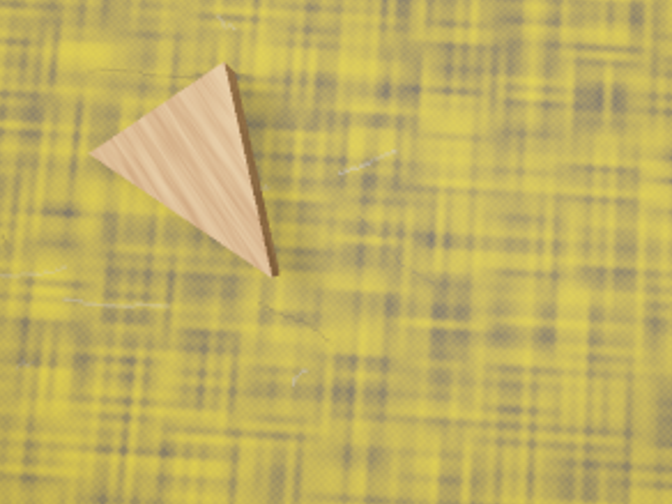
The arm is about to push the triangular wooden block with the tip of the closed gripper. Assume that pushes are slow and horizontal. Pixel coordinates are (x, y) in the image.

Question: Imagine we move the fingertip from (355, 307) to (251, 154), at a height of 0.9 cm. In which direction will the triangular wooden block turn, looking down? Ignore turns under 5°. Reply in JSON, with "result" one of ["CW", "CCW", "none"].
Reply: {"result": "none"}
